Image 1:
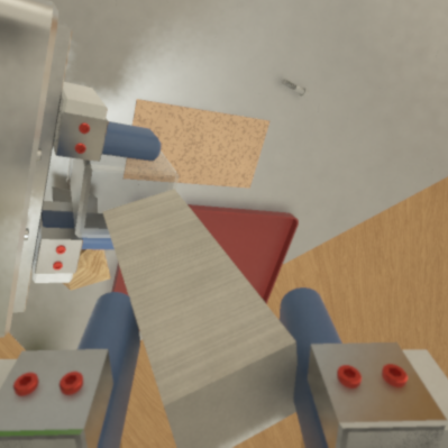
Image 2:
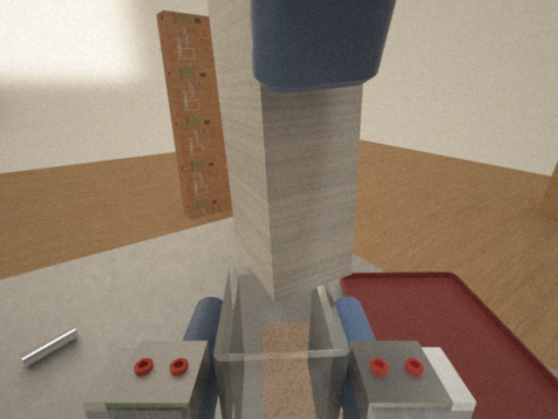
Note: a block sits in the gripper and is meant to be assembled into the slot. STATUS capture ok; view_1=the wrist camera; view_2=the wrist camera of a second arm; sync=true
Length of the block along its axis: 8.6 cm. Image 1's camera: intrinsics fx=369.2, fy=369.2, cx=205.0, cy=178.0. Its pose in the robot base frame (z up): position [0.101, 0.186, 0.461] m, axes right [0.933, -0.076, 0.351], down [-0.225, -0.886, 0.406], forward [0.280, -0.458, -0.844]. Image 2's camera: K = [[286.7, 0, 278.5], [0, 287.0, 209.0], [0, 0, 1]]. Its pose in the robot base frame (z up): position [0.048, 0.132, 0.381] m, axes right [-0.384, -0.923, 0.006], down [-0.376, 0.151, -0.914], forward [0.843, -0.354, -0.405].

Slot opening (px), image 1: [128, 204]
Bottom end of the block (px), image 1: [146, 224]
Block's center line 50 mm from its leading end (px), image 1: [185, 301]
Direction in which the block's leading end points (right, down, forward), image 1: [-0.37, -0.36, 0.85]
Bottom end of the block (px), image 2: [289, 260]
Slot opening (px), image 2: [278, 301]
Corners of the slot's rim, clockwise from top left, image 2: [238, 270], [313, 268], [334, 344], [228, 348]
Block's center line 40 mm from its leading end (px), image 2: [284, 128]
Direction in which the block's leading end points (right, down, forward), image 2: [0.05, 0.92, 0.39]
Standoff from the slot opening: 10.5 mm
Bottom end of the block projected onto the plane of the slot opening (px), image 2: [288, 287]
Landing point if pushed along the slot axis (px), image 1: [140, 212]
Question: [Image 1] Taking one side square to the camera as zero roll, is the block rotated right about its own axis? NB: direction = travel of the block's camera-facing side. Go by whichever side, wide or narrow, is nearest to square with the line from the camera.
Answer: Yes
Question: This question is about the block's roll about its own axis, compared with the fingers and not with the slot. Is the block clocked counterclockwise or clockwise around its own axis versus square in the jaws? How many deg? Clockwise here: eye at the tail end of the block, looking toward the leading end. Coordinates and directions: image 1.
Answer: Counterclockwise, 7.6°
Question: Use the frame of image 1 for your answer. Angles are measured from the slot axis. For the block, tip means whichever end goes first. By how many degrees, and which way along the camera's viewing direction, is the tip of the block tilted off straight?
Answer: 2.1° away from the camera
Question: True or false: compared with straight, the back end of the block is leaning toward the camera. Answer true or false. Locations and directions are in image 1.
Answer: true
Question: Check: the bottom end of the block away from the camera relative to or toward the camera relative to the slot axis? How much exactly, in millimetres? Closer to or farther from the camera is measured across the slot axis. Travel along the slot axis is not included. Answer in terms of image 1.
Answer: Away, 6.2 mm
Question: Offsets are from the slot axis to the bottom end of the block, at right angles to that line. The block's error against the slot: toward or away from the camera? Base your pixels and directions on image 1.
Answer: Away
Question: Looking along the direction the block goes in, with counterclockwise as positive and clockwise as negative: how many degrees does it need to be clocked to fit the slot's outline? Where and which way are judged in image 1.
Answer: -22.7°
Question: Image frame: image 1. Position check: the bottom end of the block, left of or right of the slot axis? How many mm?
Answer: Right, 3.8 mm
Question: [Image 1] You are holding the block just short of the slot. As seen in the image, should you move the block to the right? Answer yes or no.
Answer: No
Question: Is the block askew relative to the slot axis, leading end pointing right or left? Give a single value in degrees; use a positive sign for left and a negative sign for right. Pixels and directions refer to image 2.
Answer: -2.9
